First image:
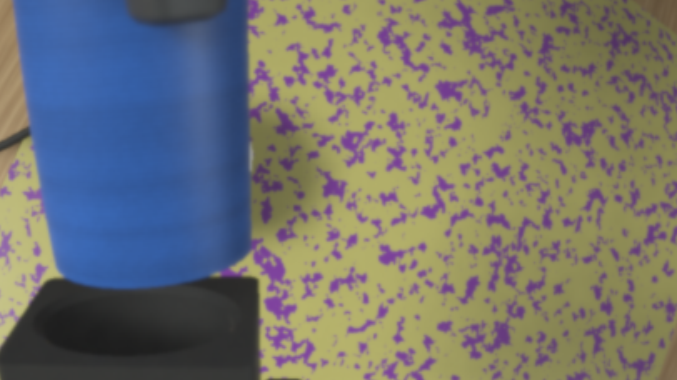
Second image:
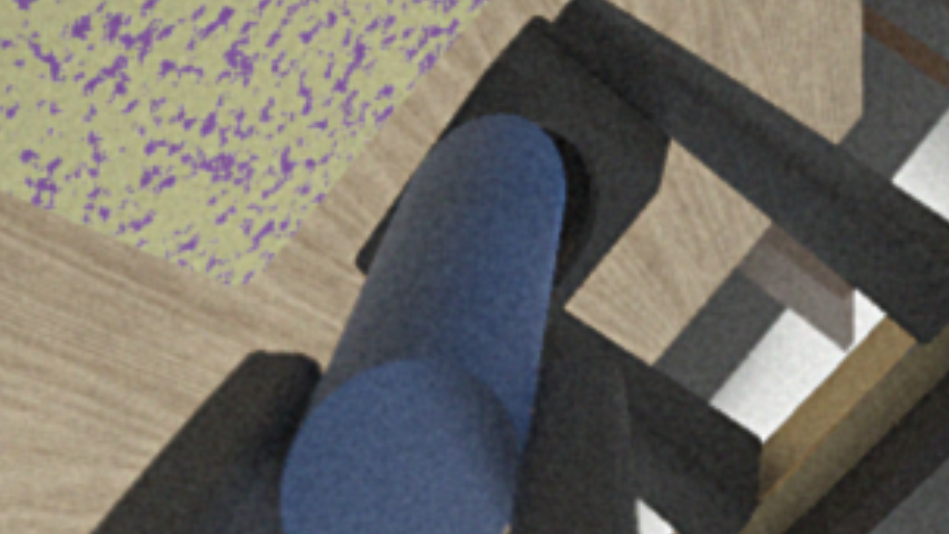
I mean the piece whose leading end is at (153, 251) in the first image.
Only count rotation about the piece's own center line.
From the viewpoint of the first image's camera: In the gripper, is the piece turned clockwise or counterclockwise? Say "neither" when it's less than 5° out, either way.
Clockwise
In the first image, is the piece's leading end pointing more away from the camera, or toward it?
Away
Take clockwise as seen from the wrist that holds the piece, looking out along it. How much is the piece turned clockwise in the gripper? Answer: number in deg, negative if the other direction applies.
26
